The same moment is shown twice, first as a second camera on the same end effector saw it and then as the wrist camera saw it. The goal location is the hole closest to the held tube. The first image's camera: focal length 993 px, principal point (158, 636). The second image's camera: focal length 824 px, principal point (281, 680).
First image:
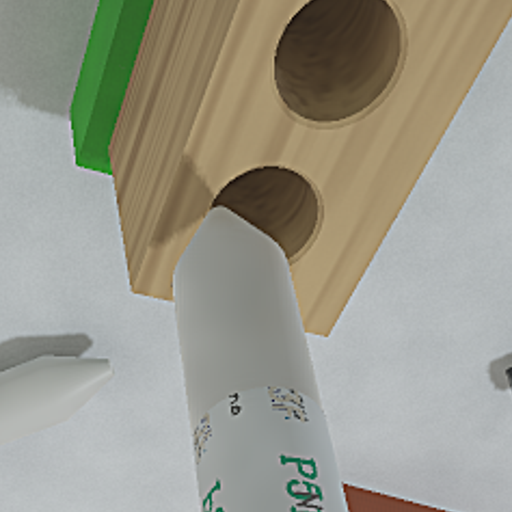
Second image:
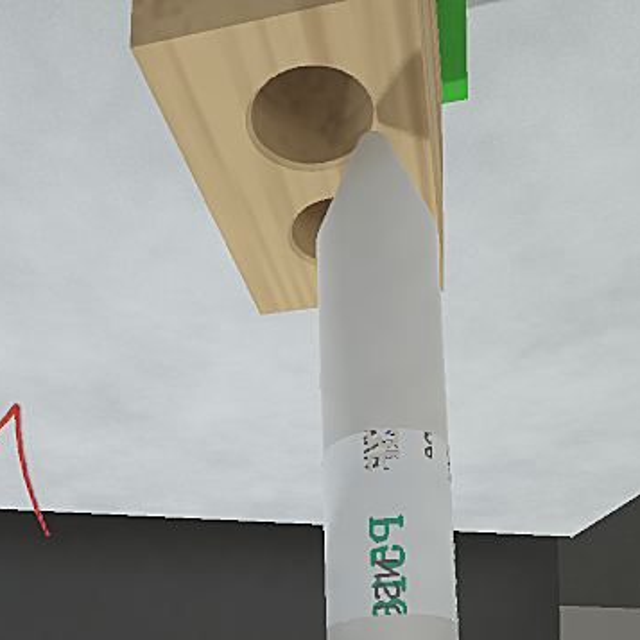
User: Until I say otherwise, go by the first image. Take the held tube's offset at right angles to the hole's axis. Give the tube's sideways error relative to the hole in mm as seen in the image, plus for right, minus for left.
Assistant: -7.5 mm

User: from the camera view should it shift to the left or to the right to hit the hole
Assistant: to the right

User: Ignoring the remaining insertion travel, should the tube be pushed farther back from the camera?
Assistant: Yes.

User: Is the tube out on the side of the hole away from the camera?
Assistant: No

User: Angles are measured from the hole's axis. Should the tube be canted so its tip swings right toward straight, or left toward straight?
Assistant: Left
